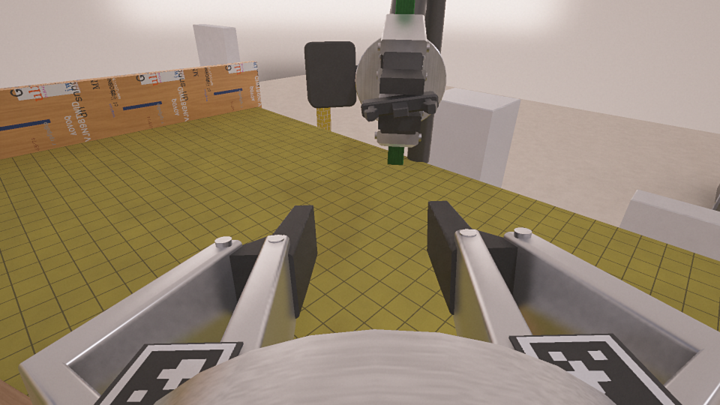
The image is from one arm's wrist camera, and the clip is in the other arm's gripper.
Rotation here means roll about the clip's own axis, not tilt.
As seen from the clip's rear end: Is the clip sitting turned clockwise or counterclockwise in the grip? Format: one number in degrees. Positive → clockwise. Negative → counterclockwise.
+9.0
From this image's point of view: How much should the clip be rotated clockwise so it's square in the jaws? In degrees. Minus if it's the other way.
+9.0
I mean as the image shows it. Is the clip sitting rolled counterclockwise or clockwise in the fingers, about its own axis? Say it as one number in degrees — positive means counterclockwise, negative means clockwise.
+9.0
